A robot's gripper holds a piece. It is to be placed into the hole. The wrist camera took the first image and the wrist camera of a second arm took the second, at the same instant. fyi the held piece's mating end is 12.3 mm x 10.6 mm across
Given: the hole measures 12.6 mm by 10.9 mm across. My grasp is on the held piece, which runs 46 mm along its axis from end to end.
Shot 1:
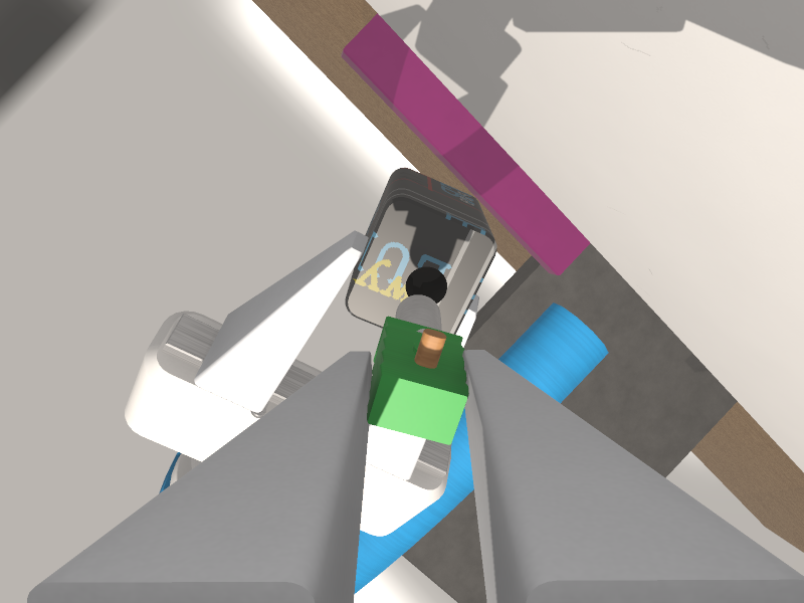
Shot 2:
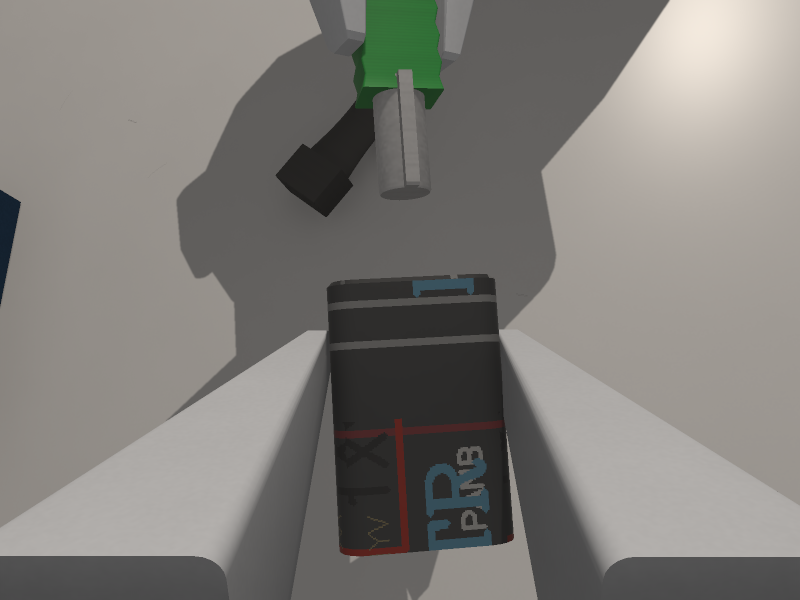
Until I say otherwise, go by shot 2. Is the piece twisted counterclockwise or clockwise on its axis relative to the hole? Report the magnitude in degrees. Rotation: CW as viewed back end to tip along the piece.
Counterclockwise, 8°
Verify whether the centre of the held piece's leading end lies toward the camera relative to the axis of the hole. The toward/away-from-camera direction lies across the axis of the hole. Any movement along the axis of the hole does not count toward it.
Yes
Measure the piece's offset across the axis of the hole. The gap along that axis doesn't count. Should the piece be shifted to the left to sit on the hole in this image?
No
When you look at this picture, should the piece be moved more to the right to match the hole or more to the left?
right
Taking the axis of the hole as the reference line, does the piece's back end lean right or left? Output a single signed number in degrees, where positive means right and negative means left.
-1
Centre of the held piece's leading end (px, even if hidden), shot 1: [418, 315]
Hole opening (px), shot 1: [426, 286]
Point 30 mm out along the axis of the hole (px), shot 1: [428, 331]
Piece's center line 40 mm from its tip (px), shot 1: [417, 395]
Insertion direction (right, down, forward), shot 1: [0.02, -0.34, 0.94]
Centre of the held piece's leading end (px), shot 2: [405, 193]
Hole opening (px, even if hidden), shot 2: [418, 286]
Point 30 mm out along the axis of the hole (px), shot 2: [409, 141]
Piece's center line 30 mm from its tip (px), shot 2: [395, 51]
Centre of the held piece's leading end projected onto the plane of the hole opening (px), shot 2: [410, 285]
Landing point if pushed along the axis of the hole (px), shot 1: [417, 289]
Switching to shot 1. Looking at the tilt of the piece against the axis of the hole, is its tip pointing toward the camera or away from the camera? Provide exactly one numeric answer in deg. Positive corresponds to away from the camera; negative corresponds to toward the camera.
0
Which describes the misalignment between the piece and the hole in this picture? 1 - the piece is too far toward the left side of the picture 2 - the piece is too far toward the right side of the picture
1
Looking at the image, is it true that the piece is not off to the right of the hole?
Yes
